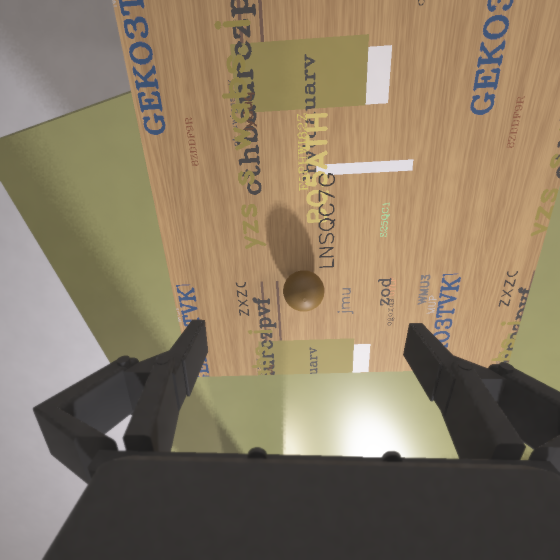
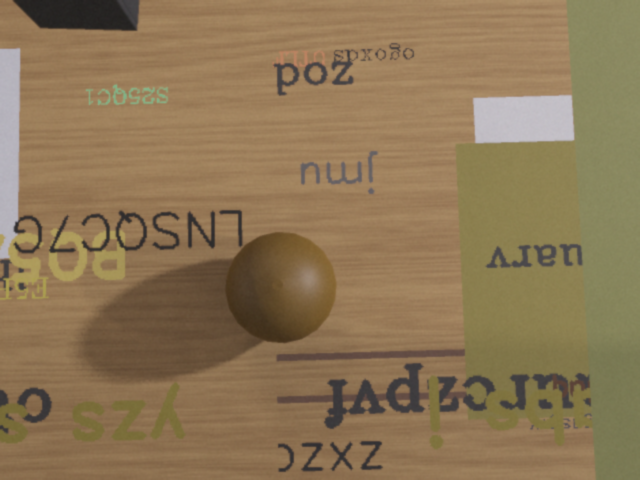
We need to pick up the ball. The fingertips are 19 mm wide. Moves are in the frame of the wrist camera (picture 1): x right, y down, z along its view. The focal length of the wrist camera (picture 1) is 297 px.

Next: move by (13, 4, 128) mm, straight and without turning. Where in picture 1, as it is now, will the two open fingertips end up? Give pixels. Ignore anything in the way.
(255, 314) and (361, 315)

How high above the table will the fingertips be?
27 mm

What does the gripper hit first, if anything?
Nothing
